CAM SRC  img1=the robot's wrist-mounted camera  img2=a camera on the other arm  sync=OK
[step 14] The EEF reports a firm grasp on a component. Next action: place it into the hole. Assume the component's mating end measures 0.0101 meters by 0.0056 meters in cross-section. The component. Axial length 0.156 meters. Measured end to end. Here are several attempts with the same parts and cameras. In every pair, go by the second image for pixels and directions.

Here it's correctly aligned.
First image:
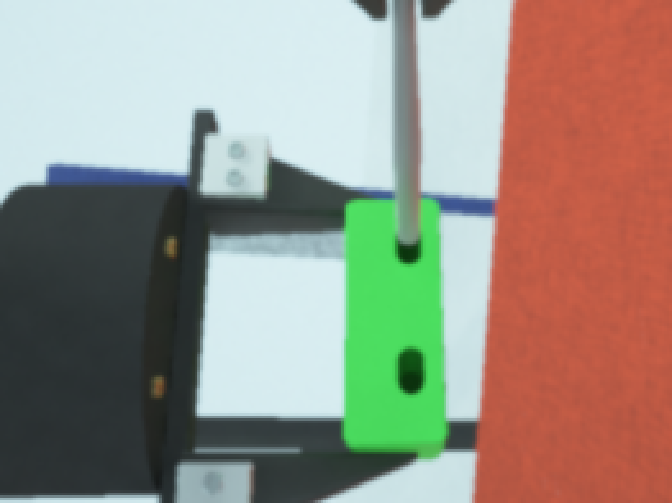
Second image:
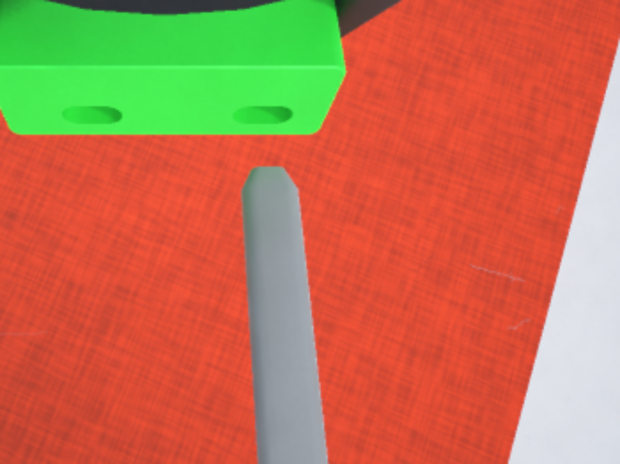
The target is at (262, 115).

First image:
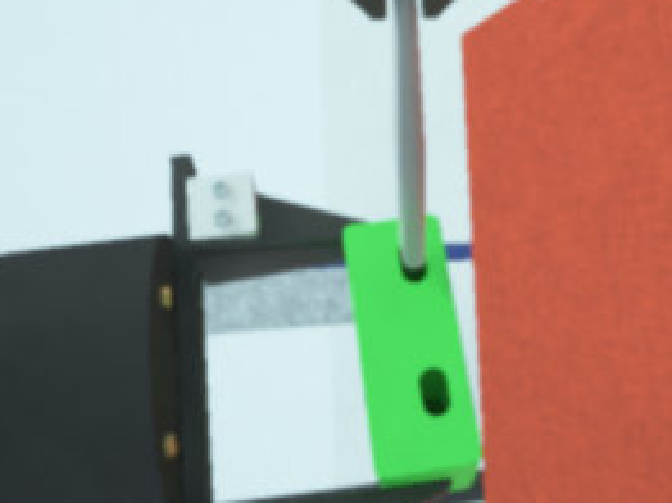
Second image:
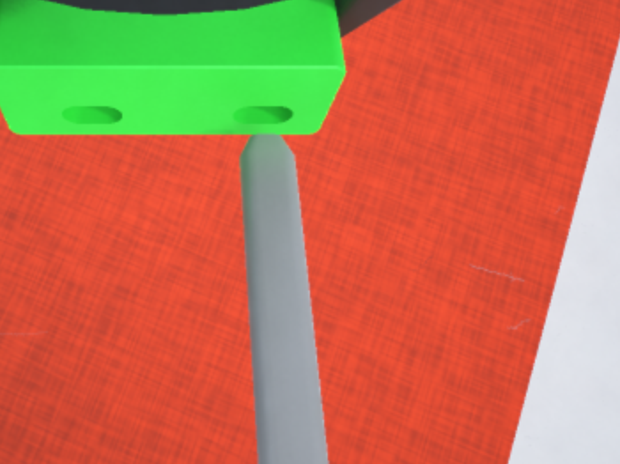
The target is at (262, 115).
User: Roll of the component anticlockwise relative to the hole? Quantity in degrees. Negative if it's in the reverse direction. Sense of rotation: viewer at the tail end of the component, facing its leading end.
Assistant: 0
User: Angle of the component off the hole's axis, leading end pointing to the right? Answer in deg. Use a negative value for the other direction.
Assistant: 0
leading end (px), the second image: (265, 138)
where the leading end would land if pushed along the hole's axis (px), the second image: (263, 115)

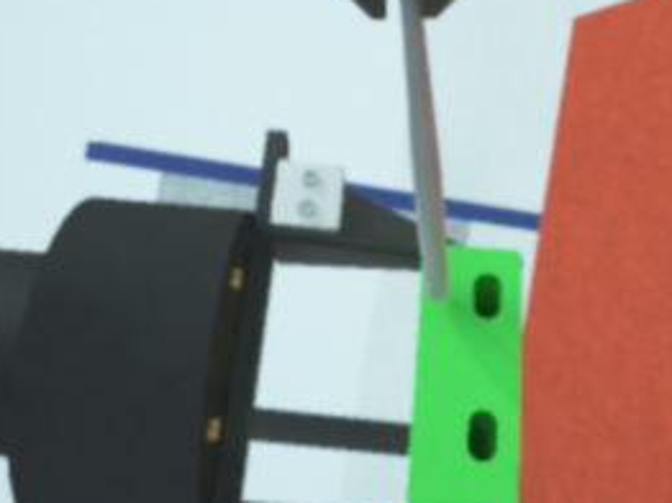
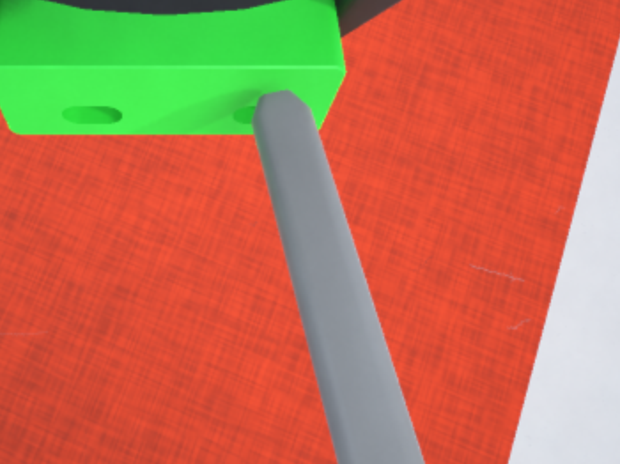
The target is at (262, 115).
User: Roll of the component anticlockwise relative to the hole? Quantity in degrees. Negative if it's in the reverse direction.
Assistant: +9
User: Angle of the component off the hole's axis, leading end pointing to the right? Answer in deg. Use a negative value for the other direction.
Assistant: -9
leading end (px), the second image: (275, 97)
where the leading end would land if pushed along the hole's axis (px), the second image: (273, 80)

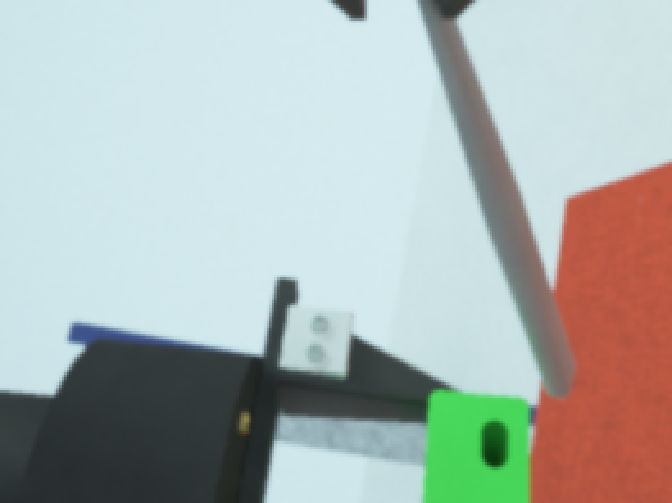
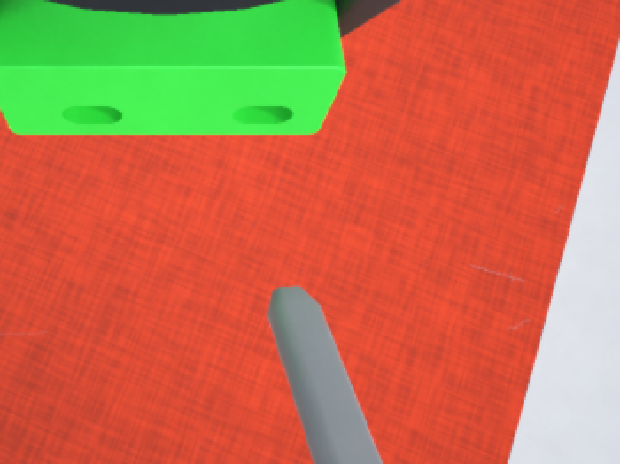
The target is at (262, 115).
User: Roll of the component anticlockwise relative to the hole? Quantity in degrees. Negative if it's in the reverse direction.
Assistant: -13
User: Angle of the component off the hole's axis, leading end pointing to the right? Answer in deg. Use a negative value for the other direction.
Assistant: -13
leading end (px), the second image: (286, 291)
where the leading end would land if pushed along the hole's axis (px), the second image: (273, 143)

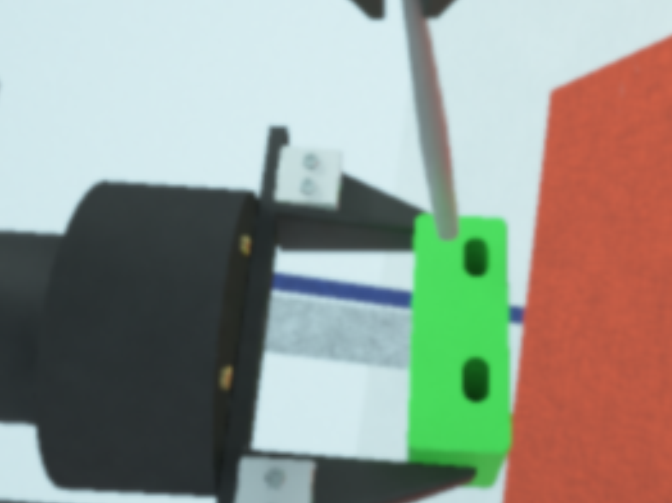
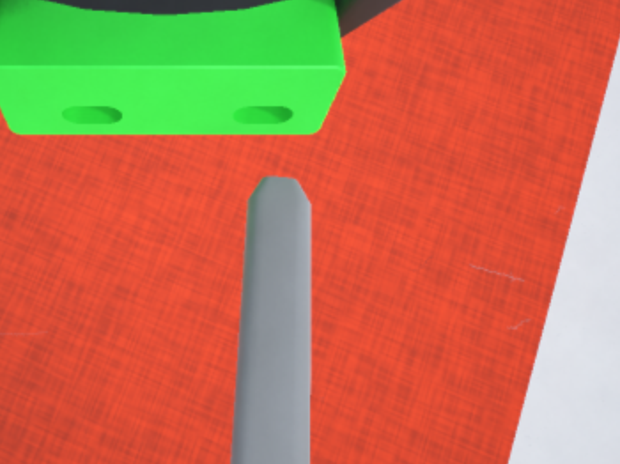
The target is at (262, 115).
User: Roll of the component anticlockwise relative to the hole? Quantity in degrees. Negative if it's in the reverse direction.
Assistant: +3
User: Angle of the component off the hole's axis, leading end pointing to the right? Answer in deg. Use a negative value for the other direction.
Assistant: +6
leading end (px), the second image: (279, 181)
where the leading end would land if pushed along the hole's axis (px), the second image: (271, 93)

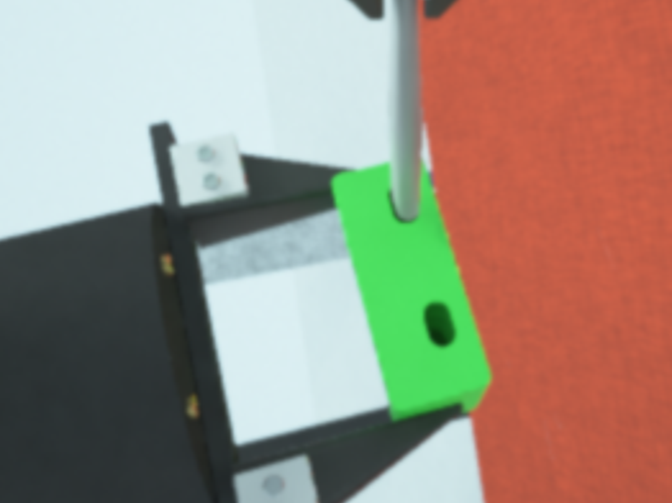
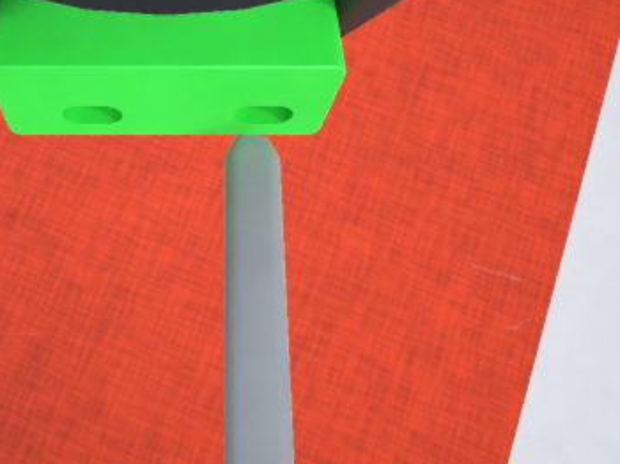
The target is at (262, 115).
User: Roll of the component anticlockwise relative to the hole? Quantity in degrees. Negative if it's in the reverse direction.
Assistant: 0
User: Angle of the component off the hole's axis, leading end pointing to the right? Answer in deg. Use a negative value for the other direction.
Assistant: +3
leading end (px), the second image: (251, 139)
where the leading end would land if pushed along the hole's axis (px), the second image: (249, 115)
